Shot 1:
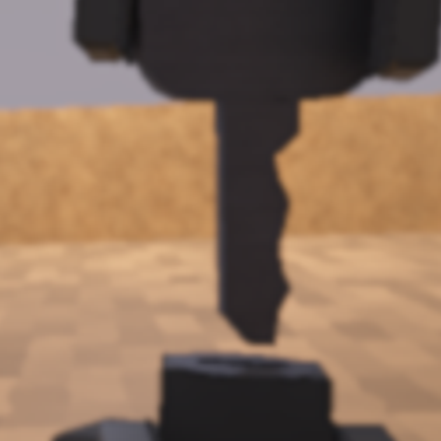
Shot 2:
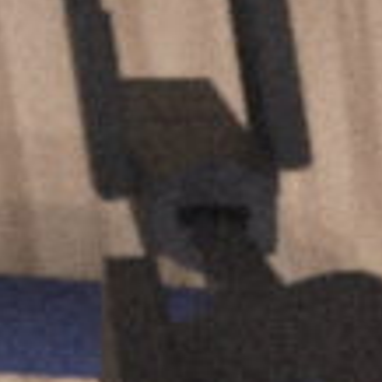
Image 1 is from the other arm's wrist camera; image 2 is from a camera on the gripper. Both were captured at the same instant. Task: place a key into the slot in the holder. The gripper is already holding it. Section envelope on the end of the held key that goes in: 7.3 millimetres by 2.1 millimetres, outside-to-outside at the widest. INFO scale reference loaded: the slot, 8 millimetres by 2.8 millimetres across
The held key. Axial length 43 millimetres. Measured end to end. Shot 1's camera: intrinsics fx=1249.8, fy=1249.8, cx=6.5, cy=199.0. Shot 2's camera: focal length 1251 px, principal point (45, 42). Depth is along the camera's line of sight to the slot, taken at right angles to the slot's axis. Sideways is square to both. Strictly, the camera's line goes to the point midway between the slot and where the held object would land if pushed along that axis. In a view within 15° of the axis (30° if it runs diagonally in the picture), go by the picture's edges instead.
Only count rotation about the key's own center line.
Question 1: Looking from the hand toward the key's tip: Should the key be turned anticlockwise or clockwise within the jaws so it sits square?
Clockwise

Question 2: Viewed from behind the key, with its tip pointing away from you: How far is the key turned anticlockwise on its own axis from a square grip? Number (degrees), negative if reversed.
19

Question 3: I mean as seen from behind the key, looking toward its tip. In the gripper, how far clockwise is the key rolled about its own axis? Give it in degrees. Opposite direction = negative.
-19

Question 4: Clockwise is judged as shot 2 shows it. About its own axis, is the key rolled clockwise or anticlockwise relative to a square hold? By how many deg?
Anticlockwise, 19°
